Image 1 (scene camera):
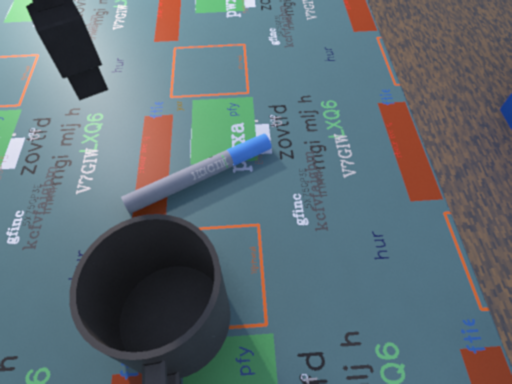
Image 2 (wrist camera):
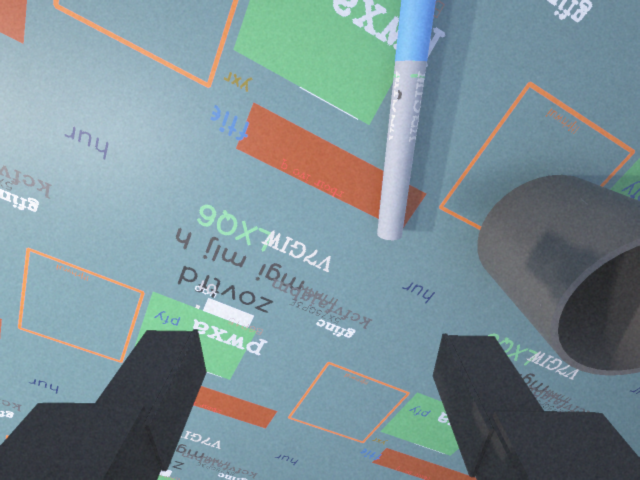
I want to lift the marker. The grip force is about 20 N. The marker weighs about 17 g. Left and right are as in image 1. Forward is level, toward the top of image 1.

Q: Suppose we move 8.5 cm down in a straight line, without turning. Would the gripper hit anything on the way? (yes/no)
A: no
